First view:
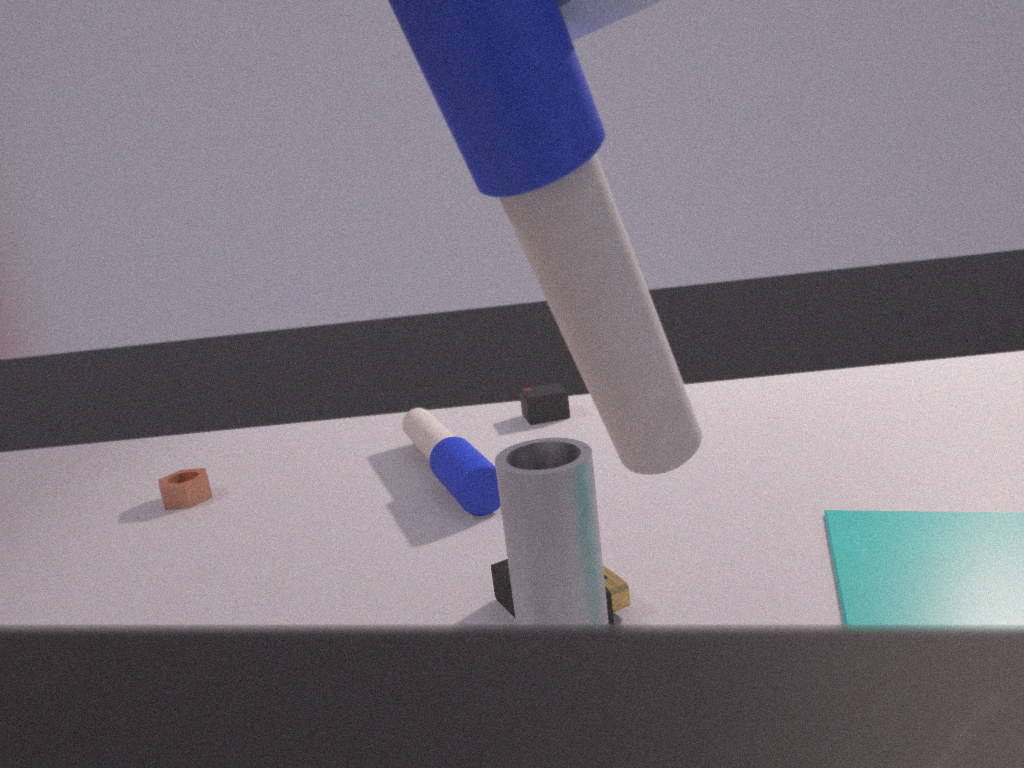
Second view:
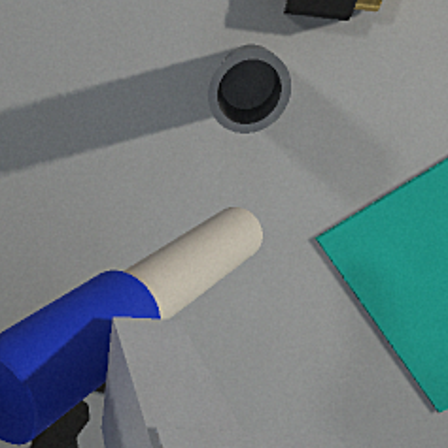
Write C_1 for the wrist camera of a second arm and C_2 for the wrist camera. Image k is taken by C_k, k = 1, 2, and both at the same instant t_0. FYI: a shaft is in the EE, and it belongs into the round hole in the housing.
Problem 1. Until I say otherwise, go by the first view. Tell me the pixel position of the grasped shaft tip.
[661, 448]
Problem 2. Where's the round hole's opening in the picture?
[543, 455]
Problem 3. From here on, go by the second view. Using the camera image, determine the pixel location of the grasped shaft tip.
[237, 232]
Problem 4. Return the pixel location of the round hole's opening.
[248, 92]
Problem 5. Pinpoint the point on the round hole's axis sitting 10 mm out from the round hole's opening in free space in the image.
[249, 95]
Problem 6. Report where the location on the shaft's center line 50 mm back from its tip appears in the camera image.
[138, 300]
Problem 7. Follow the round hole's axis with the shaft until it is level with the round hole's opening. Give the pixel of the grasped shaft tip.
[238, 222]
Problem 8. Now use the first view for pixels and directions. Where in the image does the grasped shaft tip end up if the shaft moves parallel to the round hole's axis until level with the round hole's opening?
[665, 499]
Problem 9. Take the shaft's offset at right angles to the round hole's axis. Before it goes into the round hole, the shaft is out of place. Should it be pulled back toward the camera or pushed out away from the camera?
Pushed out
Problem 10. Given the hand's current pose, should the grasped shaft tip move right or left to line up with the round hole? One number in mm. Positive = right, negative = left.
-22.7
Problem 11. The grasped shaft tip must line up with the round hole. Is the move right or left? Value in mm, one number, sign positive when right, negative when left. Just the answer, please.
-22.7
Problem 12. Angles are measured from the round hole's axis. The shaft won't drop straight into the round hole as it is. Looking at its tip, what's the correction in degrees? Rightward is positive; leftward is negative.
-16°
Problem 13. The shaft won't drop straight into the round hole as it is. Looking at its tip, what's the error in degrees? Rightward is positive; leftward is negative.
+16°
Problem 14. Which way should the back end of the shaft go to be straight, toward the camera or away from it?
Away from the camera, by 19°.
